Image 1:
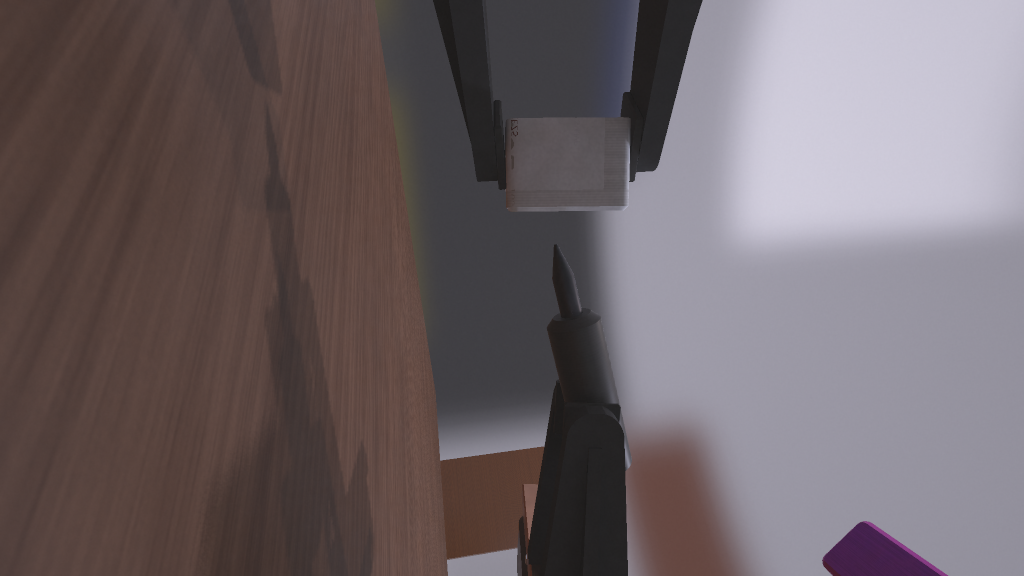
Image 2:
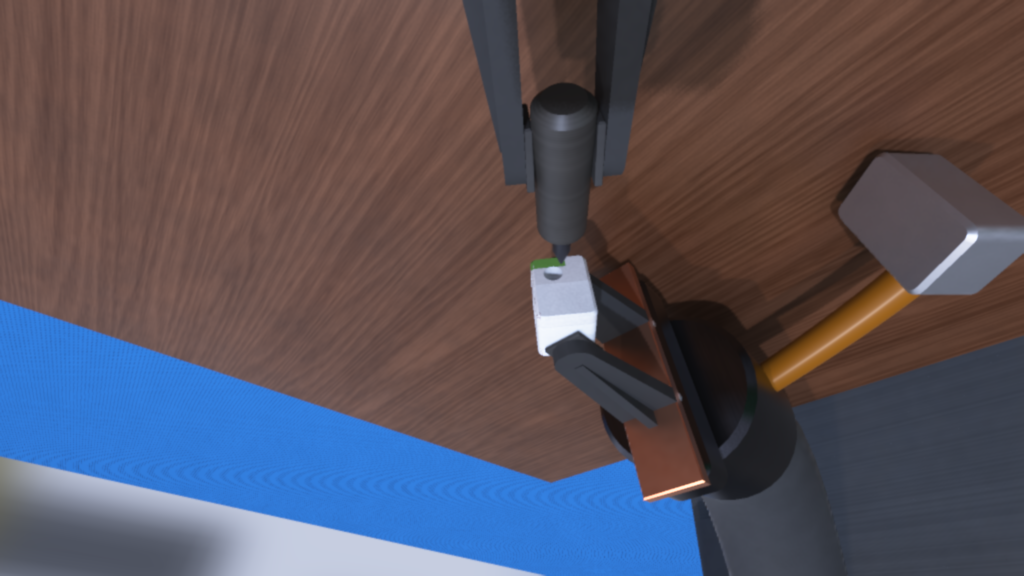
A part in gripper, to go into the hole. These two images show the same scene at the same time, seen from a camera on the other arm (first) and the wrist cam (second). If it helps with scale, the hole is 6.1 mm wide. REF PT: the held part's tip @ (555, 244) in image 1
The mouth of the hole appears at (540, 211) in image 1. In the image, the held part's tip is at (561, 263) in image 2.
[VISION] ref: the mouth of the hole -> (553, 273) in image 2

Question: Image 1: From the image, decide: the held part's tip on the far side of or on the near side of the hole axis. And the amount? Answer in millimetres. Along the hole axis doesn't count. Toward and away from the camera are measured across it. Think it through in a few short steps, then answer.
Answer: Image 1: leading end at (555, 244), hole at (540, 211)
Image 2: leading end at (561, 263), hole at (553, 273)
Let g be the gap along the axis, d the offset away from image 1's camera, and s the offset to the right in image 1
s ≈ 3.6 mm
In image 1 it looks 7.7 mm out along the axis: 1.0 g = 7.7
In image 2 it looks 2.5 mm across the axis (right is positive): -0.98 d + 0.2 s = 2.5
Solving: g = 7.7 mm, d = -1.8 mm
Answer: near side, 1.8 mm

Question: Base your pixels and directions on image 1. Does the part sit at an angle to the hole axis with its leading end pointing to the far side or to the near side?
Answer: near side

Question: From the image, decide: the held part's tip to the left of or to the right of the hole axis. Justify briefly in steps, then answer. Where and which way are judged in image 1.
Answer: Leading end at (555, 244), hole at (540, 211)
Gap along the axis ≈ 7.7 mm
Pushed straight in, it lands at (555, 211)
Its miss has a component of 15.2 px right
Scale that way ≈ 4.27 px/mm
Offset = 15.2 / 4.27 = 3.6 mm
Answer: right

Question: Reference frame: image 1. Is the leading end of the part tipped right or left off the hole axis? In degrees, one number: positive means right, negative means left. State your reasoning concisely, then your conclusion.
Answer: Leading end at (555, 244)
30 mm back along its center line: (582, 362)
If it were straight, that would be at (555, 366)
The difference has a component of 27.8 px right
At about 4.08 px/mm, that's 27.8 / 4.08 = 6.8 mm
Its rear end leans asin(6.8 / 30) = 13° that way, so its leading end points left
Answer: -13
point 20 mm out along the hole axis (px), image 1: (540, 294)
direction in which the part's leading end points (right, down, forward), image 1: [-0.24, -0.95, -0.19]
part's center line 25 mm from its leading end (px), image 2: (561, 211)
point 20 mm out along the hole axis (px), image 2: (552, 225)
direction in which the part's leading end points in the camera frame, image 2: [0.08, 0.48, 0.87]
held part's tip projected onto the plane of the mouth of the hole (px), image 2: (561, 280)
